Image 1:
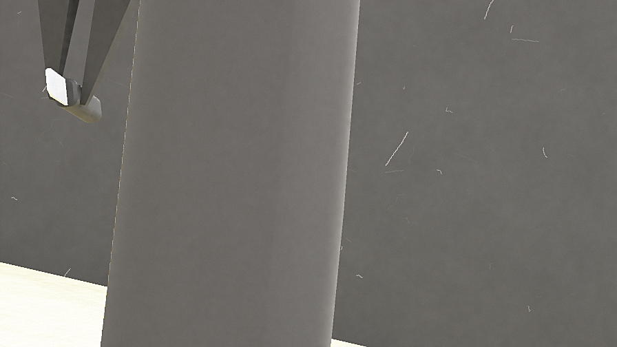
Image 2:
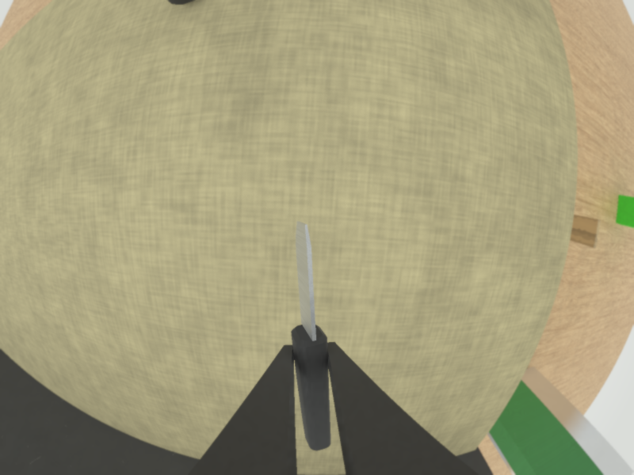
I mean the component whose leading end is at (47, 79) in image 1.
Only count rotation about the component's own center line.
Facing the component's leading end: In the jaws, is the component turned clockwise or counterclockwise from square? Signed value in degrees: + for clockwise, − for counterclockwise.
-15.8
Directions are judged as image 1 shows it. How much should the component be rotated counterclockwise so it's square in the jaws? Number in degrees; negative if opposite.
-15.8
